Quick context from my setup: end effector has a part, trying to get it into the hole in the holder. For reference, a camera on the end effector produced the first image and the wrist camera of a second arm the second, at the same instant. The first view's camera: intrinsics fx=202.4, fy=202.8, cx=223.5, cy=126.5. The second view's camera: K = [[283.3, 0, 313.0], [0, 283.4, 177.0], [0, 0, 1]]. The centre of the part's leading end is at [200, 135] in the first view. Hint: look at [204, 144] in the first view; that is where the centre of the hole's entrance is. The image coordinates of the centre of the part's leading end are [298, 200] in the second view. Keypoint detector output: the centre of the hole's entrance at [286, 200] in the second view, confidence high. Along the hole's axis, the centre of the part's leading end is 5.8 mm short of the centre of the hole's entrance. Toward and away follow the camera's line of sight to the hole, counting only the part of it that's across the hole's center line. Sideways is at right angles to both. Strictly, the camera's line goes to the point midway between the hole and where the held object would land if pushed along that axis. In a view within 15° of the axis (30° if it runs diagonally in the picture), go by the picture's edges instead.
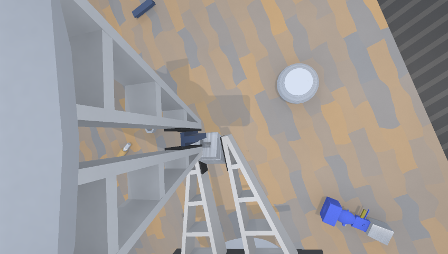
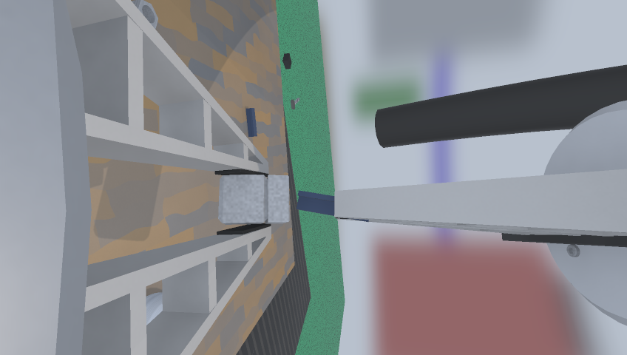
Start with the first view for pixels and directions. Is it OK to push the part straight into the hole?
No. Swing the part's rear end 12 degrees toward the top of the picture and 23 degrees to the far side, pivoting on its leading end. Shift the part 3.2 mm toward the bottom of the picture and 3.0 mm to the near side. Then guide it straight in.
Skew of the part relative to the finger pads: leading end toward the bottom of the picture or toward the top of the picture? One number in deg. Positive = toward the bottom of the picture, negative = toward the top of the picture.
-4
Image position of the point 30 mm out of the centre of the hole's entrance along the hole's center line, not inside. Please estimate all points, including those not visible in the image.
[181, 128]
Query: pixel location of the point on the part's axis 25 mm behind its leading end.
[189, 138]
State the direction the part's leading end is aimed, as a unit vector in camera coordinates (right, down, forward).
[0.12, -0.03, 0.99]
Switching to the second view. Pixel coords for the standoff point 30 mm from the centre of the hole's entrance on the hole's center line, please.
[359, 200]
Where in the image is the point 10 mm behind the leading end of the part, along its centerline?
[323, 204]
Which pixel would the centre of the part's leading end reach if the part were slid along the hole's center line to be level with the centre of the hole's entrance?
[284, 200]
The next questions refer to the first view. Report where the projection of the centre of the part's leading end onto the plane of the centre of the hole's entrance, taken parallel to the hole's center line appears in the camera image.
[204, 138]
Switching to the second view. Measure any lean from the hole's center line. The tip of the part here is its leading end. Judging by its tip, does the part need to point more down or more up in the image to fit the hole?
down
